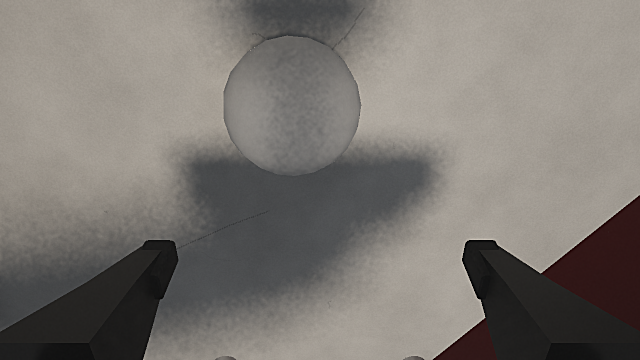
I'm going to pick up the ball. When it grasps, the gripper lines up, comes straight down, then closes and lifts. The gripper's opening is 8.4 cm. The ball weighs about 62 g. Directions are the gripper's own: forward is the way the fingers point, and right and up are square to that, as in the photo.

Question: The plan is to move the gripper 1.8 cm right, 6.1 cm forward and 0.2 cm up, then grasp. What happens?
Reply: A finger hits the ball on the way in.

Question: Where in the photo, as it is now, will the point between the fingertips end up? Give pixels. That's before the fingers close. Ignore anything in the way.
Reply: (364, 151)

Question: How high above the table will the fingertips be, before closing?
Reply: 4.6 cm

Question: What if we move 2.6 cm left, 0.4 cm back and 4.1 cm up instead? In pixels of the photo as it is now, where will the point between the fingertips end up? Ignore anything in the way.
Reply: (210, 127)

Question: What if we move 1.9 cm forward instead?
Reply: (320, 214)

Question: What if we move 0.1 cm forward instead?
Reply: (320, 247)

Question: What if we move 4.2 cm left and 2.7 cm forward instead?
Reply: (198, 201)

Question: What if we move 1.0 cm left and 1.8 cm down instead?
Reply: (287, 296)

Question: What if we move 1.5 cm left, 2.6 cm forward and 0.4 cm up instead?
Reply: (275, 192)

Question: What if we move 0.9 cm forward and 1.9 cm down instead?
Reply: (320, 279)
